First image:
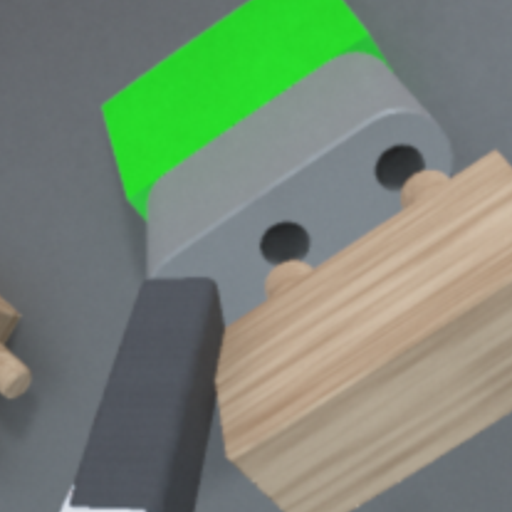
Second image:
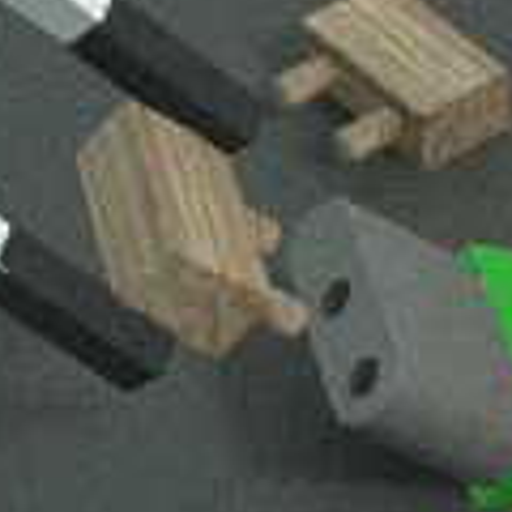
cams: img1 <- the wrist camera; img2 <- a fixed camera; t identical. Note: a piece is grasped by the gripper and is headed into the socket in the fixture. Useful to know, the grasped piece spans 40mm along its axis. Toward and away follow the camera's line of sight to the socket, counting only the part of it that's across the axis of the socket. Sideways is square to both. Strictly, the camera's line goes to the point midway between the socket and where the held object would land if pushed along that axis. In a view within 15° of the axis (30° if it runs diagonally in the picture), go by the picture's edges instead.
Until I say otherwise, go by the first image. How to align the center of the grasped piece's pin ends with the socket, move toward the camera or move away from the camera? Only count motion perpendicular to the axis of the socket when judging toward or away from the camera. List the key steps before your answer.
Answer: The first image: leading end at (358, 239), socket at (342, 206)
The second image: leading end at (281, 280), socket at (349, 337)
Let g be the gap along the axis, d the offset away from the first image's camera, and s the offset to the right in the first image
s ≈ 0.1 mm
In the first image it looks 5.4 mm out along the axis: 0.46 g + 0.89 d = 5.4
In the second image it looks 16.5 mm out along the axis: 0.82 g + 0.36 d - 0.44 s = 16.5
Solving: g = 22.7 mm, d = -5.6 mm
=> Away

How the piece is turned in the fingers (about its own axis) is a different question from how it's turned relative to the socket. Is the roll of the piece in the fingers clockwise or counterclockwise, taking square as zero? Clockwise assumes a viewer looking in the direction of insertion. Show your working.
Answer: Across its leading end, its midline runs from (269, 298) to (448, 179)
Square in the fingers, that would run from (251, 255) to (461, 224)
So it's rolled about 29° counterclockwise
=> Counterclockwise
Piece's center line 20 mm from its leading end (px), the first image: (391, 308)
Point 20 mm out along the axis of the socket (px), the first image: (367, 260)
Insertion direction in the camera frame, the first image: [-0.24, -0.48, 0.84]
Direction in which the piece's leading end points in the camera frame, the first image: [-0.24, -0.48, 0.84]
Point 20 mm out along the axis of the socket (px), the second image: (272, 300)
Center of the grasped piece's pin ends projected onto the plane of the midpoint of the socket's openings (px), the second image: (367, 322)
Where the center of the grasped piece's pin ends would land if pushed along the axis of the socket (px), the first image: (330, 179)
